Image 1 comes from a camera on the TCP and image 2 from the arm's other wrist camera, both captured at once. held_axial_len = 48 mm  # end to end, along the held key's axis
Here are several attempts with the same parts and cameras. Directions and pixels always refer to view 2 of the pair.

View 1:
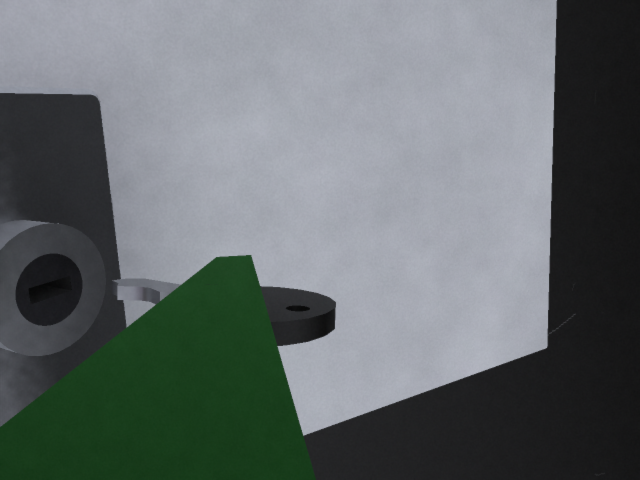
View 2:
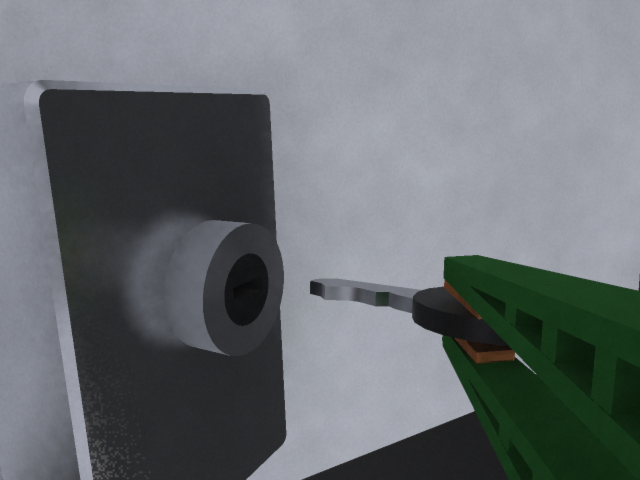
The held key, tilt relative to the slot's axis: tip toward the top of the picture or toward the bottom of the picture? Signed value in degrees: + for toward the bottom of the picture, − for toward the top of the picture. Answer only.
0
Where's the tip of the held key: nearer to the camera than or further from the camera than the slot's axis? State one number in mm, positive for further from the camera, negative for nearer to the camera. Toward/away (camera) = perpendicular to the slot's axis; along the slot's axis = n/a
6.5
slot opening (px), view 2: [247, 289]
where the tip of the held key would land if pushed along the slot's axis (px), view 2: [267, 279]

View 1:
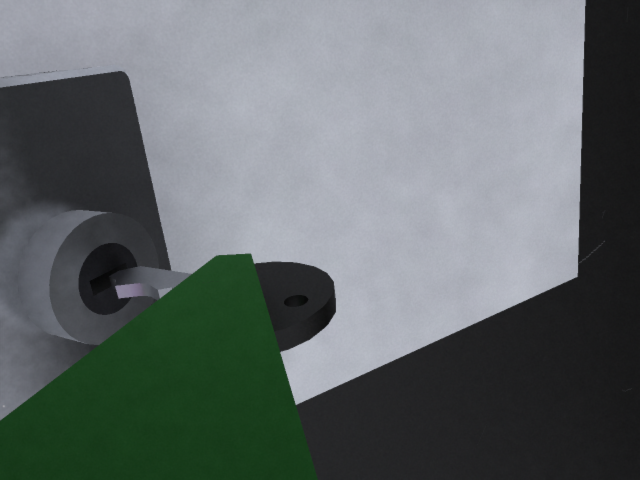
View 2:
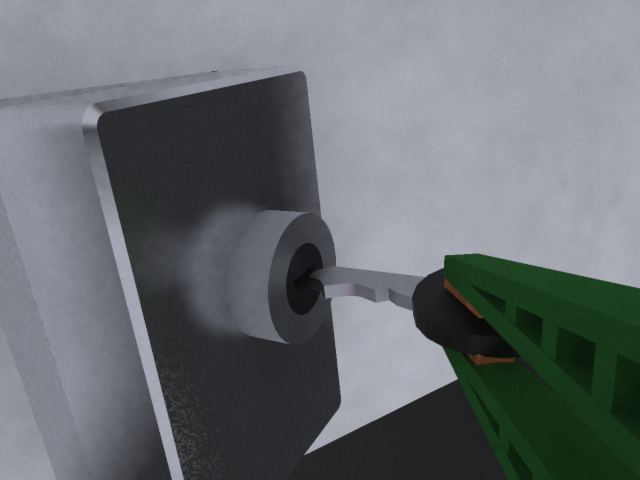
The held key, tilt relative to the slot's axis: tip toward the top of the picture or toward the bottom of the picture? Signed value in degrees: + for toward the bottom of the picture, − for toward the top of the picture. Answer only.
0
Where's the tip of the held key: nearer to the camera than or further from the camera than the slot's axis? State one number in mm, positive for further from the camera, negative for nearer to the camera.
0.1
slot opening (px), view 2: [305, 278]
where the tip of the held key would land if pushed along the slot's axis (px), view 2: [305, 278]

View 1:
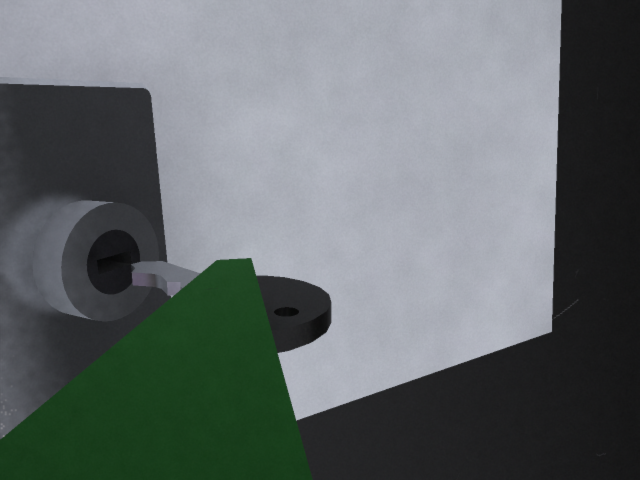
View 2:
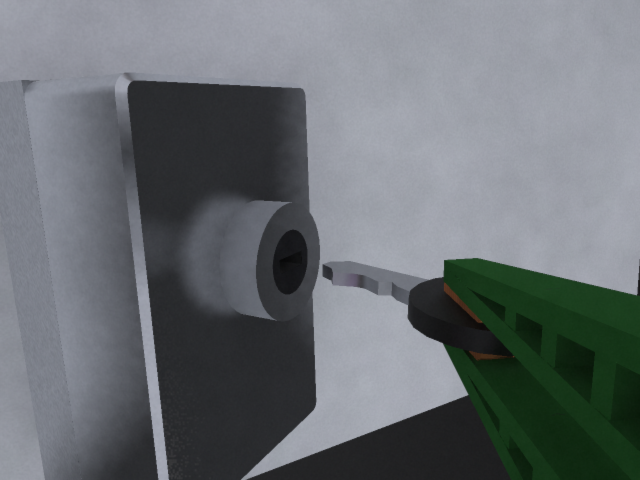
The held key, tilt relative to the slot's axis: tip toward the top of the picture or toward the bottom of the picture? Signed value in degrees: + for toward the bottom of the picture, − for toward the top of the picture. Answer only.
-6
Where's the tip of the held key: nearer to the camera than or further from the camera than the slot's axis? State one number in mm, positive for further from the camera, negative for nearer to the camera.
-3.6
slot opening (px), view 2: [291, 262]
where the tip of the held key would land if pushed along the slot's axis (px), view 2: [282, 263]

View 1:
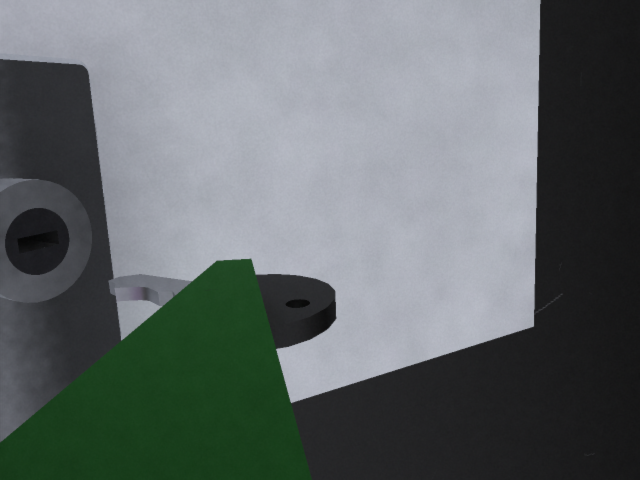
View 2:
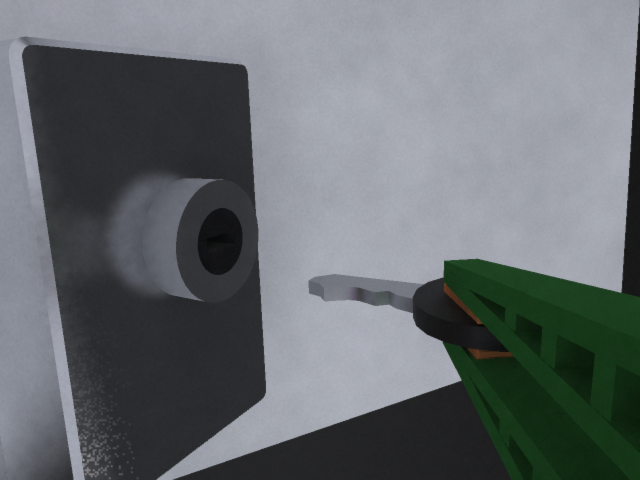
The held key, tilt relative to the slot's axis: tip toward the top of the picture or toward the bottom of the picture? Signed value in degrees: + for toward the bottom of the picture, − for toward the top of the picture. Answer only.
1
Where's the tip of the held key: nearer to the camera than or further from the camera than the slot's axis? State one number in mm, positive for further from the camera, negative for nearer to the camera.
3.2
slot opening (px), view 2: [221, 241]
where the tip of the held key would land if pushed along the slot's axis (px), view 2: [226, 271]

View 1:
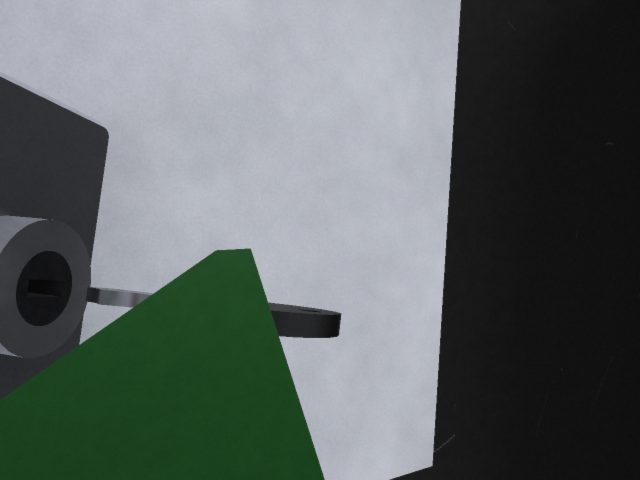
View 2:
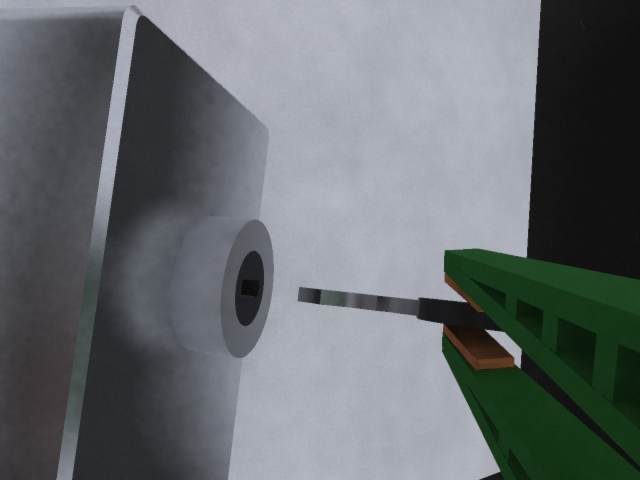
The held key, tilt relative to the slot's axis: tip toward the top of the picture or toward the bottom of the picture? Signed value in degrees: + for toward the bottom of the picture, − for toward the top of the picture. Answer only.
0
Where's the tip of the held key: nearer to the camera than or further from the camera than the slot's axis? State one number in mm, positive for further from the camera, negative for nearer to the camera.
0.2
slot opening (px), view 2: [250, 288]
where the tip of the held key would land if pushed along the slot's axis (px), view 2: [250, 288]
